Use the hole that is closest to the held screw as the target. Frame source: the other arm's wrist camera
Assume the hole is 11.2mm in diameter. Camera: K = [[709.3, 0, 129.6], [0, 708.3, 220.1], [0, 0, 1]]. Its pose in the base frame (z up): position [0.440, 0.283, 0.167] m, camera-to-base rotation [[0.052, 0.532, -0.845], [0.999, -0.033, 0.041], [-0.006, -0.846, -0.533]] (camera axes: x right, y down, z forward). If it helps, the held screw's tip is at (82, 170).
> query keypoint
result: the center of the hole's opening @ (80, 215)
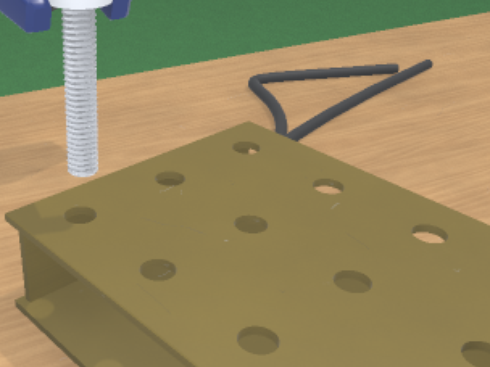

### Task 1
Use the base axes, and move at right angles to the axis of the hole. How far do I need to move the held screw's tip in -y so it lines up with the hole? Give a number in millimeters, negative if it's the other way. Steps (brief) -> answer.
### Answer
Move right ≈ -1.6 mm, along [-0.03, 1.00, 0.00]
Move away from the camera ≈ 3.7 mm, along [-1.00, -0.03, 0.00]
y: -1.6 × 1.0 + 3.7 × -0.03 = -1.7 mm
Final answer: 1.7
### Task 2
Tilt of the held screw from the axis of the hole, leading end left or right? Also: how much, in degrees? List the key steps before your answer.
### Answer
Leading end at (82, 170)
50 mm back along its center line: (78, 13)
If it were straight, that would be at (75, 13)
The difference has a component of 3.4 px right
At about 3.56 px/mm, that's 3.4 / 3.56 = 1.0 mm
Its back end leans asin(1.0 / 50) = 1° that way, so its leading end points left
Final answer: 1° left
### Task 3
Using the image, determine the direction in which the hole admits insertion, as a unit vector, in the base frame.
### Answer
[0.00, 0.00, -1.00]
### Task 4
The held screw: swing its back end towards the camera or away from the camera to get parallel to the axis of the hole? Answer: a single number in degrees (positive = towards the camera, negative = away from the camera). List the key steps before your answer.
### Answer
If it were straight, the held screw would be seen about 62° from end-on
It's seen about 62° from end-on
Its back end leans 62 - 62 = 0°
Final answer: 0
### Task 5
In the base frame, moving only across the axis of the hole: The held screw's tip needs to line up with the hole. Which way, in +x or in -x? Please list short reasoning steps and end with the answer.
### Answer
Move right ≈ -1.6 mm, along [-0.03, 1.00, 0.00]
Move away from the camera ≈ 3.7 mm, along [-1.00, -0.03, 0.00]
x: -1.6 × -0.03 + 3.7 × -1.0 = -3.7 mm
Final answer: -x
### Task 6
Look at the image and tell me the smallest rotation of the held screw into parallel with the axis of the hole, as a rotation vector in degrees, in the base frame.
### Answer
[1, 0, 0]
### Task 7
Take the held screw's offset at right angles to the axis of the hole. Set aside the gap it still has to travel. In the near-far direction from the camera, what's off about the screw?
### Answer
It's too near the camera.
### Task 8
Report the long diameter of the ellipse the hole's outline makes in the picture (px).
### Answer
33
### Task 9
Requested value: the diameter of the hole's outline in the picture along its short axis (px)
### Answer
17
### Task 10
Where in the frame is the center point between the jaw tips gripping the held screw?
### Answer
(82, 13)
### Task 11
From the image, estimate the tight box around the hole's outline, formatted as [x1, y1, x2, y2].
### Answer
[63, 206, 96, 223]
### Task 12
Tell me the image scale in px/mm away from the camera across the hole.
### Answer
1.6
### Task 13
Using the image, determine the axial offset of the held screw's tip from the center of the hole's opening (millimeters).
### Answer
19.0
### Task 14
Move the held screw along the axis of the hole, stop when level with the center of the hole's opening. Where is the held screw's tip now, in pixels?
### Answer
(85, 220)
